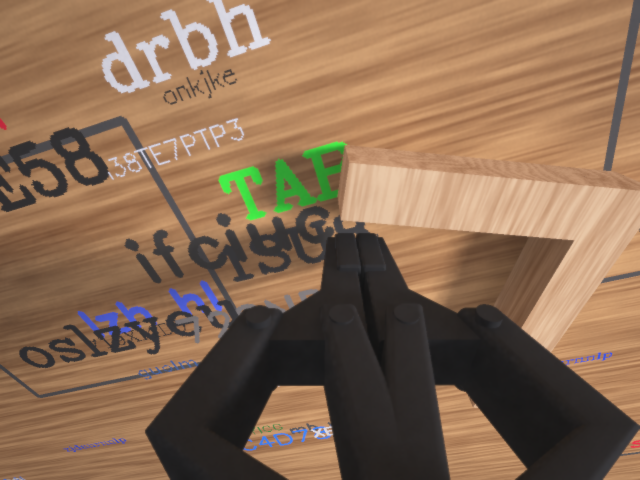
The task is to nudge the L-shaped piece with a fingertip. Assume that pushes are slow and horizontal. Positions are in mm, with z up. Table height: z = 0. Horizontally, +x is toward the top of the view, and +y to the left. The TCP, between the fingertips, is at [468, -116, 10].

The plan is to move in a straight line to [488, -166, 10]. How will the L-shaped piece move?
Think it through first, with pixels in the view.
The push goes from [353, 257] to [558, 190].
In the view, it goes mostly right.
The center of mass is at [507, 267]. Projected to the push's height, it's at [511, 273].
The push's line passes above the center of mass.
Pushing right, above the center of mass, turns it clockwise.
Answer: It slides, and turns clockwise by about 30° (seen from above).
